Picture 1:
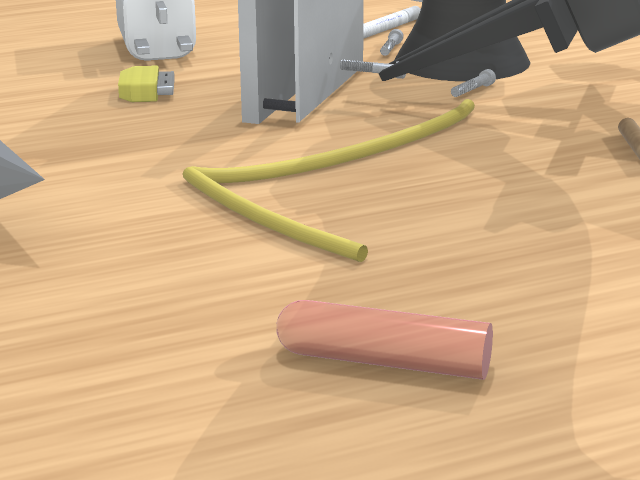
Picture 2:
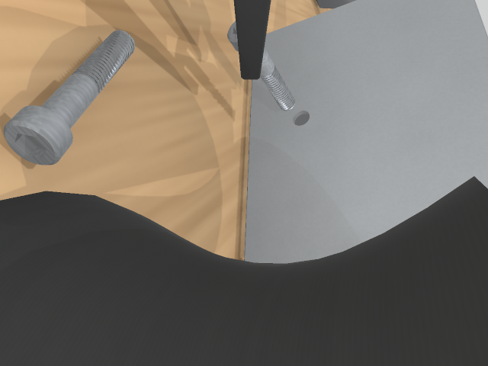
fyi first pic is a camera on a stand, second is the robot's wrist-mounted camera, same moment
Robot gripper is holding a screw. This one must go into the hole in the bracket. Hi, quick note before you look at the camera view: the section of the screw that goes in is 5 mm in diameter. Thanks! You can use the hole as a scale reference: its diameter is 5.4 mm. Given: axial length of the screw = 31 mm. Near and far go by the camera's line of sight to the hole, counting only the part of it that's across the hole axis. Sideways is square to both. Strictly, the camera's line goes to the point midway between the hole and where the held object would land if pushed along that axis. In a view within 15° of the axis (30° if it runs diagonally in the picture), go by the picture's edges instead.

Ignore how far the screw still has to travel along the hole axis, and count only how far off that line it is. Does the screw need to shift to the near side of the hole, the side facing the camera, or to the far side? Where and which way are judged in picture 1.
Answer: far
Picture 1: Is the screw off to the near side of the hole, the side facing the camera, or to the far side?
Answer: near
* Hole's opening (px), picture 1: (330, 58)
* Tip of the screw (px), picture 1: (341, 64)
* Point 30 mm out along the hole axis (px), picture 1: (391, 64)
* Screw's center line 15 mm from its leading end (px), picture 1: (372, 67)
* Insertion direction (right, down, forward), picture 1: [-0.94, -0.13, 0.31]
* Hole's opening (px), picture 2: (301, 118)
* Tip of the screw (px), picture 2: (288, 104)
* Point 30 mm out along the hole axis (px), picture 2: (260, 49)
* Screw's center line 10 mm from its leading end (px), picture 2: (275, 83)
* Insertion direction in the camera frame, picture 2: [0.45, 0.43, 0.78]
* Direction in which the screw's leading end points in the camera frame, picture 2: [0.45, 0.43, 0.78]
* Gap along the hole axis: 5.9 mm
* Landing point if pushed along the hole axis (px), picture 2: (294, 115)
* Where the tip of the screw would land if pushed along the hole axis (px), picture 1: (329, 63)
